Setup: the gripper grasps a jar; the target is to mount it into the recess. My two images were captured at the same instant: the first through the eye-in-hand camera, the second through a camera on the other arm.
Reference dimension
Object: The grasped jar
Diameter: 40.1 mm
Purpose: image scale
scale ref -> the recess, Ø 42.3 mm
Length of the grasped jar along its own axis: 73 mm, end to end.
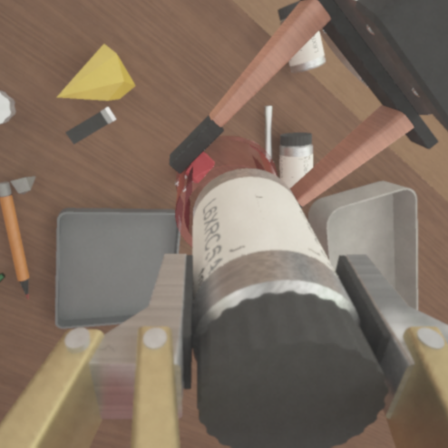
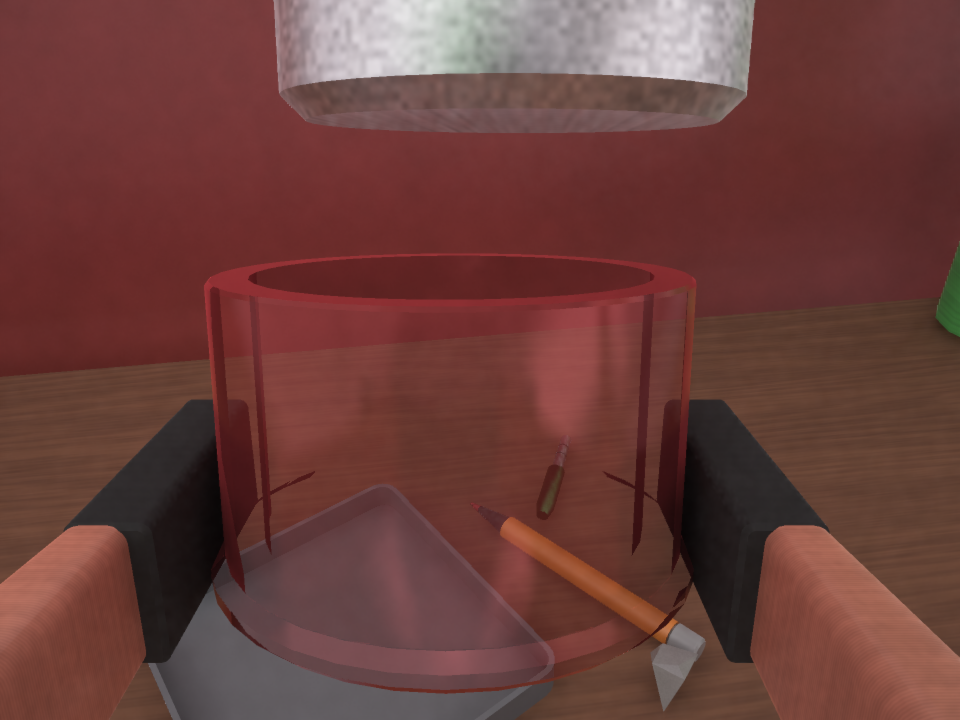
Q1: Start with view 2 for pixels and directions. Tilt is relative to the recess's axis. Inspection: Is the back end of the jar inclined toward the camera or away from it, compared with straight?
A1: The back end is inclined 2° toward the camera.
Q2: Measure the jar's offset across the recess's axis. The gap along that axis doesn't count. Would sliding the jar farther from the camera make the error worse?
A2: No
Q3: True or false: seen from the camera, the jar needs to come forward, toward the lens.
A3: False
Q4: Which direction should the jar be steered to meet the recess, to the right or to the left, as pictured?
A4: It should be steered to the left.
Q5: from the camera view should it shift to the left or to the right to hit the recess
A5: to the left
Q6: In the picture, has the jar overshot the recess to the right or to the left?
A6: It has overshot to the right.
